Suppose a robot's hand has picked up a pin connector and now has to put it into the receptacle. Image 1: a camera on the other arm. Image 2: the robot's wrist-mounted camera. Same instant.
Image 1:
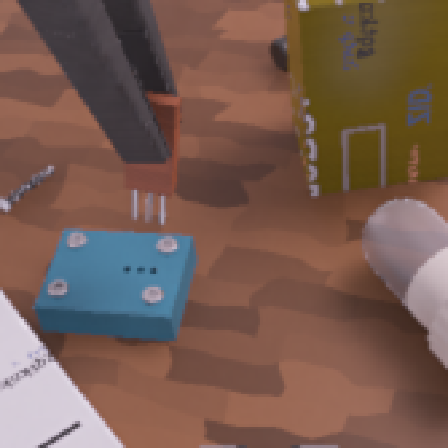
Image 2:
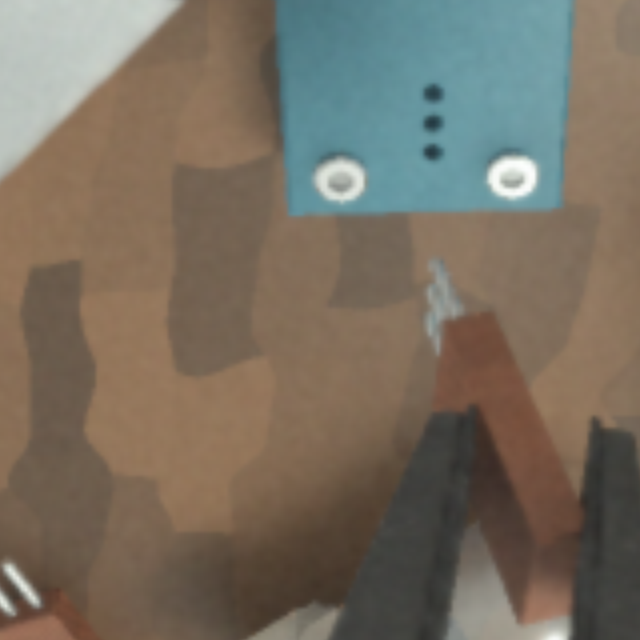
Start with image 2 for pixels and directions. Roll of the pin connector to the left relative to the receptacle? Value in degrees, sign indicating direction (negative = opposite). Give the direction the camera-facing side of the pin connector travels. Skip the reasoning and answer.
-3

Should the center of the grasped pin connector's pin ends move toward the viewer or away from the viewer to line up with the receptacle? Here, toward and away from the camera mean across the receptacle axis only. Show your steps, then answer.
Image 2: tip at (432, 289), receptacle at (433, 124)
Image 1: tip at (148, 219), receptacle at (140, 269)
Let g be the gap along the axis, d the offset away from image 2's camera, and s the offset to the right in image 2
s ≈ -1.5 mm
In image 2 it looks 15.1 mm out along the axis: 0.54 g + 0.84 d + 0.01 s = 15.1
In image 1 it looks 11.2 mm out along the axis: 0.7 g - 0.23 d + 0.68 s = 11.2
Solving: g = 19.3 mm, d = 5.6 mm
Answer: toward

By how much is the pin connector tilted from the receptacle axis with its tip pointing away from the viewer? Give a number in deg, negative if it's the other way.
-9

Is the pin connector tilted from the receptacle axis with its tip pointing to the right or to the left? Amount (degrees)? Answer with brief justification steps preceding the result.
Tip at (432, 289)
30 mm back along its center line: (542, 551)
If it were straight, that would be at (453, 531)
The difference has a component of 88.6 px to the right
At about 12.86 px/mm, that's 88.6 / 12.86 = 6.9 mm
Its back end leans asin(6.9 / 30) = 13° that way, so its tip points to the left
Answer: left, 13 degrees

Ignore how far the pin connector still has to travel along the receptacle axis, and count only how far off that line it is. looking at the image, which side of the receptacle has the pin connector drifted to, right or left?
left

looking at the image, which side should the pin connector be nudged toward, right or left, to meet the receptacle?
right
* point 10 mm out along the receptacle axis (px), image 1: (133, 242)
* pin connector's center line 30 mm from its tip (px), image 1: (154, 108)
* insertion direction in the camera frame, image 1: [0.07, 0.67, 0.74]
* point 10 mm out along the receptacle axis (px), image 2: (438, 180)
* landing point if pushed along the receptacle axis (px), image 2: (422, 171)
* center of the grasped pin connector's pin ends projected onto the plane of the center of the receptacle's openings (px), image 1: (160, 273)

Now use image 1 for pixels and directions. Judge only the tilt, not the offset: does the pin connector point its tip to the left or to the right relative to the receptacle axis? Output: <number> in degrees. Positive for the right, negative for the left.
-13

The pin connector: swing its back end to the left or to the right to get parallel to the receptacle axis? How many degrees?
left, 13 degrees
